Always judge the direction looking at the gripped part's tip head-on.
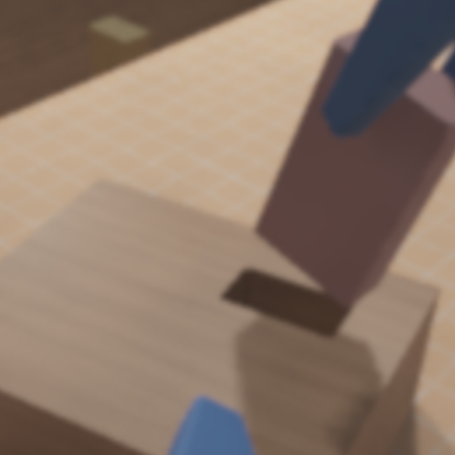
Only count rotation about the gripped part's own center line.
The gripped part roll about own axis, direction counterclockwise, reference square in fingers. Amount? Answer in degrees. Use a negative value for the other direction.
-21

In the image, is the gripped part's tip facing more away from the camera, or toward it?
Away
